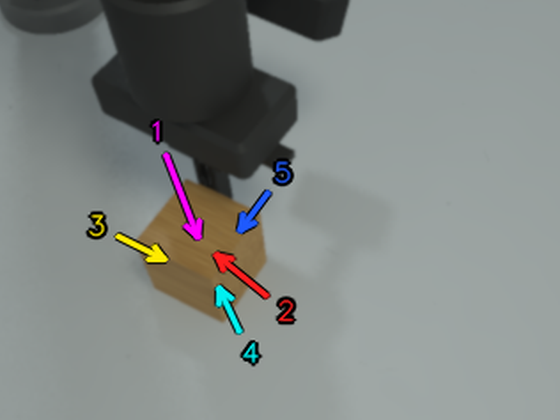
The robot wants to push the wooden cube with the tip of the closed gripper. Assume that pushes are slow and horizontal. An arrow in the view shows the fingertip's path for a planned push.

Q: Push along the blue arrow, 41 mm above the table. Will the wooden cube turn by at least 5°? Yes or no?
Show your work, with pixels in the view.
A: The push goes from [267, 192] to [240, 230].
In the view, it goes mostly down.
The center of mass is at [205, 252]. Projected to the push's height, it's at [201, 238].
The push's line passes right of the center of mass.
Pushing down, right of the center of mass, turns it clockwise.
Answer: Yes
